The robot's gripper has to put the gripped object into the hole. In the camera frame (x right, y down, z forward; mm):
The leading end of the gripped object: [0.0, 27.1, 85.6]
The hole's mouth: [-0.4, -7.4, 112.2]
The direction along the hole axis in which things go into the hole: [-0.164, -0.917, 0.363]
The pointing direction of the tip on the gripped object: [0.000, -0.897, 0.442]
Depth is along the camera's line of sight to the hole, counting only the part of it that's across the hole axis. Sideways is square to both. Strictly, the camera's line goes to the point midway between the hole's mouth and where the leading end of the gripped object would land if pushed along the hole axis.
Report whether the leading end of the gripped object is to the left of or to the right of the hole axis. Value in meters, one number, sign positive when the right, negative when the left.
-0.0059

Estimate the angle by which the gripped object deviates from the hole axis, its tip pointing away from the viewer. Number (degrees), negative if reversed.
5

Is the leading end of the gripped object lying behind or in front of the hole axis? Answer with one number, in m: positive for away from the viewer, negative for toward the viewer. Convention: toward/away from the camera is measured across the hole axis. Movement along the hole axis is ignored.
-0.0123

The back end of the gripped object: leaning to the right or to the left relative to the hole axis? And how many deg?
9° left
